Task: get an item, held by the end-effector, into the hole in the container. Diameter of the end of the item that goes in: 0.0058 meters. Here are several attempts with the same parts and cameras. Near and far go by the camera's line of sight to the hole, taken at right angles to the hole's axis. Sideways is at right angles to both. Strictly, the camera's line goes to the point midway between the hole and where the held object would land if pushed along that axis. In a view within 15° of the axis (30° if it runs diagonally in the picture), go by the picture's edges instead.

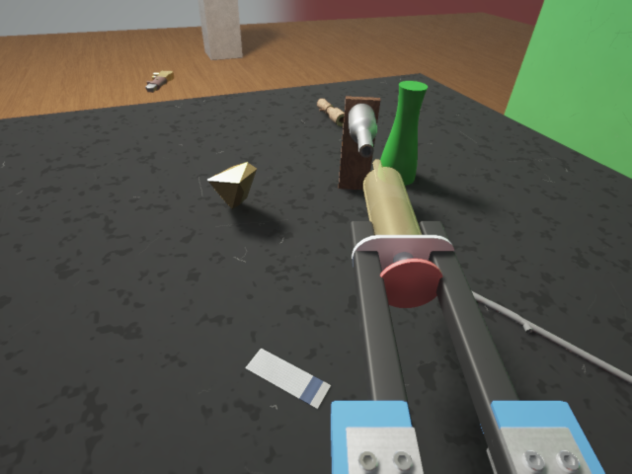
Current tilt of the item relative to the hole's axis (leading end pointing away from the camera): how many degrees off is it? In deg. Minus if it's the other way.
1
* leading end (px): (377, 162)

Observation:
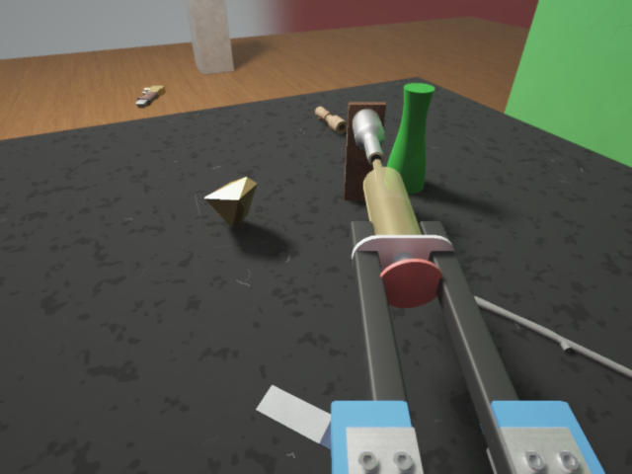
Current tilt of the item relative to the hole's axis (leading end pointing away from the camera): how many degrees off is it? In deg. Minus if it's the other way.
0
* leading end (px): (377, 162)

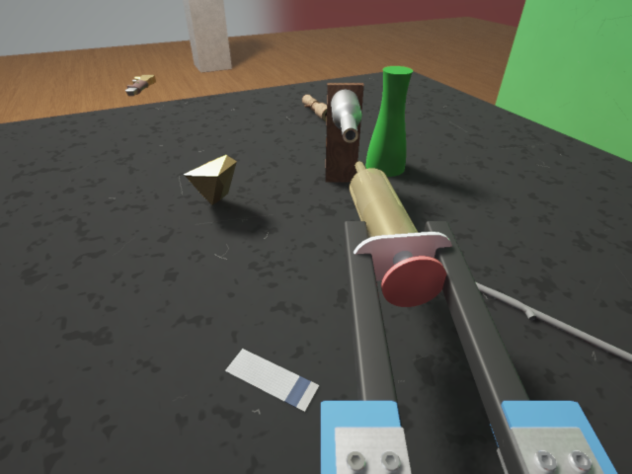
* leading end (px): (359, 165)

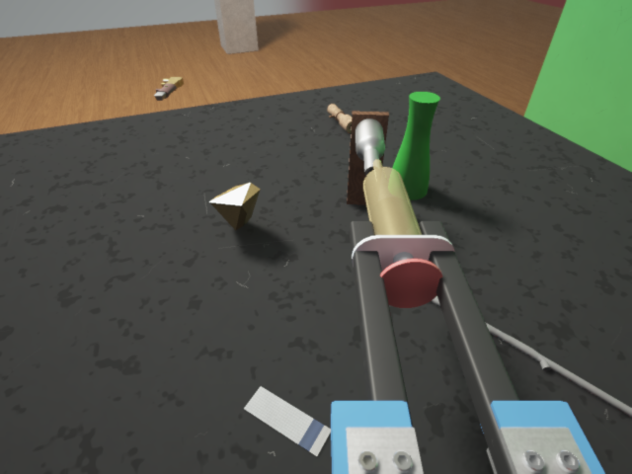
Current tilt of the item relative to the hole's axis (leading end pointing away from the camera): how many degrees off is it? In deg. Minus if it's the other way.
2
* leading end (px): (377, 162)

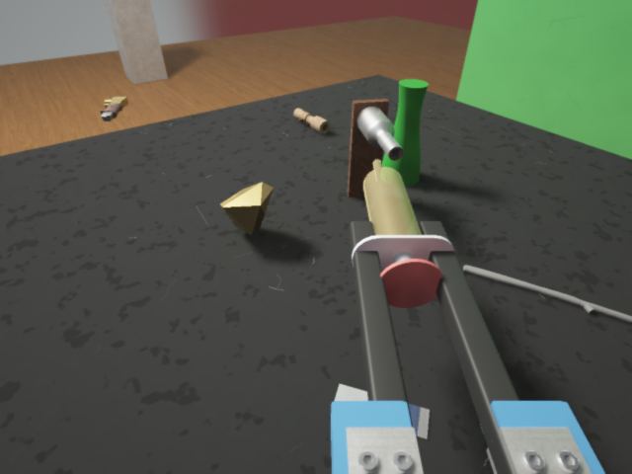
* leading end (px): (377, 162)

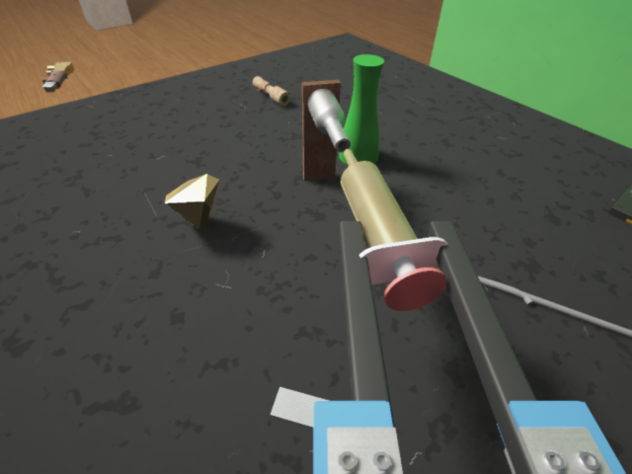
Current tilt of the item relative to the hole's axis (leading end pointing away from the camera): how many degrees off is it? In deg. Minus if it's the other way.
0
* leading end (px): (347, 152)

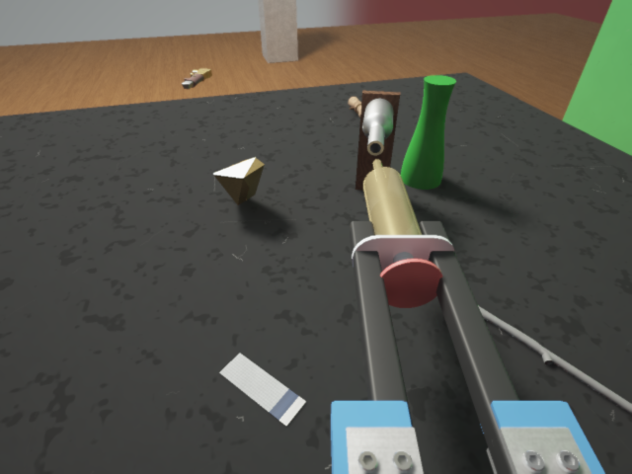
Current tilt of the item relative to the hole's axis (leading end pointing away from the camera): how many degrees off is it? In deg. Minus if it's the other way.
1
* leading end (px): (377, 162)

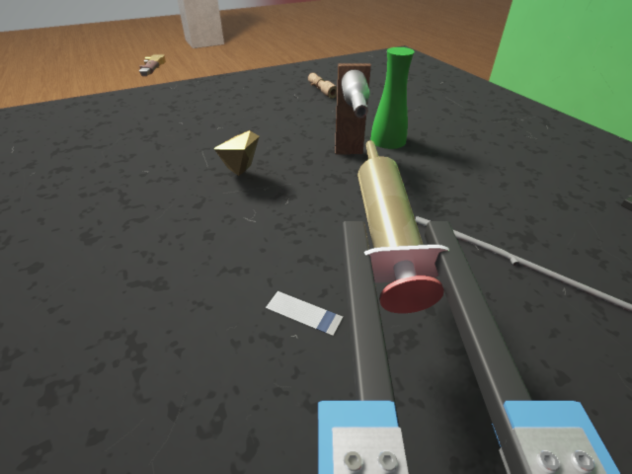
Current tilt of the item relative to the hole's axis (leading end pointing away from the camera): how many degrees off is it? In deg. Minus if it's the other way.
-8
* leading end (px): (370, 144)
